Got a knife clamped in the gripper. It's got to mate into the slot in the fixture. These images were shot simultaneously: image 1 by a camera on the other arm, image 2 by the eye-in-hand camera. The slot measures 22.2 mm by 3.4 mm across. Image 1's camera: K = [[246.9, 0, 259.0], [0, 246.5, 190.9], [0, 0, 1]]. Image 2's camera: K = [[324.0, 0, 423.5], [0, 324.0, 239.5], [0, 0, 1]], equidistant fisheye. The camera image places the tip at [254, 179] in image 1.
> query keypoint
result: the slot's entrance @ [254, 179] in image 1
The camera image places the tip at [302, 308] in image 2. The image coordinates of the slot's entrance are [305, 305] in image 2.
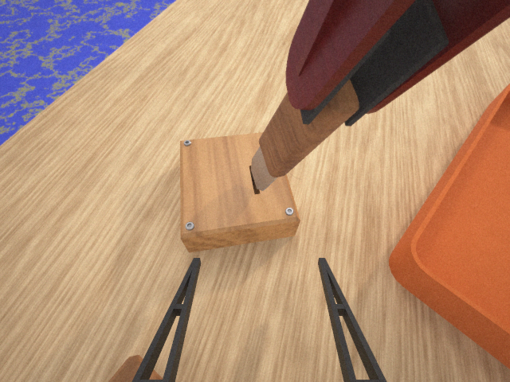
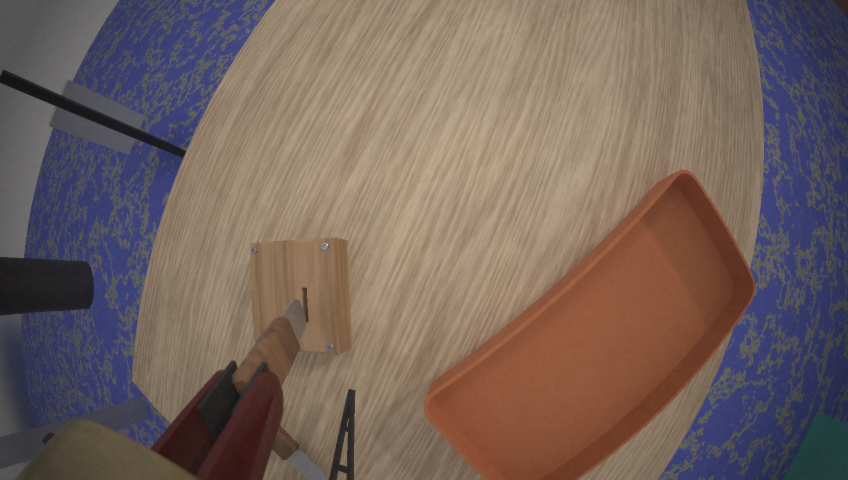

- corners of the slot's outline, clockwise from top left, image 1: [248, 165], [254, 165], [260, 193], [254, 194]
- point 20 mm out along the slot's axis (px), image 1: [254, 157]
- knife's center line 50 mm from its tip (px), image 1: [285, 140]
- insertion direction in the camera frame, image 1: [-0.03, 0.55, 0.83]
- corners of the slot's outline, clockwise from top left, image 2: [302, 287], [306, 287], [308, 322], [304, 322]
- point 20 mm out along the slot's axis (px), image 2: [288, 308]
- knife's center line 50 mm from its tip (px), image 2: [277, 350]
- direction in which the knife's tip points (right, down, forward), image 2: [-0.08, -0.22, 0.97]
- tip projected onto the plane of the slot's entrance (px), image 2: [304, 308]
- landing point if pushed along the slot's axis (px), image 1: [254, 182]
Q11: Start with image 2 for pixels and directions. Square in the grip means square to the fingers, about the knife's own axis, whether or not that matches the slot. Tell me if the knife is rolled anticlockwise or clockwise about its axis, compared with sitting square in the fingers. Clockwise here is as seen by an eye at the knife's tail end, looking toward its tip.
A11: anticlockwise
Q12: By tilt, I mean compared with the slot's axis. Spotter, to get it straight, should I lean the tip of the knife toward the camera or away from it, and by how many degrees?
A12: Toward the camera, 8°
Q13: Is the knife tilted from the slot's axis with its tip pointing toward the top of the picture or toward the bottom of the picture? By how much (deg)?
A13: up, 20 deg
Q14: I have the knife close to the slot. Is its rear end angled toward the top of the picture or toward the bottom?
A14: Bottom
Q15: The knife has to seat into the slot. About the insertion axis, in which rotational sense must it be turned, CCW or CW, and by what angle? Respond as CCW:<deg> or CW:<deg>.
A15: CW:10
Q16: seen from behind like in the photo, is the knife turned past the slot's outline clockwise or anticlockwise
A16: anticlockwise
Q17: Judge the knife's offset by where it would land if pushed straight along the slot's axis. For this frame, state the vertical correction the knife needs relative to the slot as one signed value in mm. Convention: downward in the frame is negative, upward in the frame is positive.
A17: +2 mm
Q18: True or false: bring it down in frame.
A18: False
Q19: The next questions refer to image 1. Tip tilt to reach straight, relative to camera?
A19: 16° toward the camera.
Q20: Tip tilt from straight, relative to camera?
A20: 16° away from the camera.
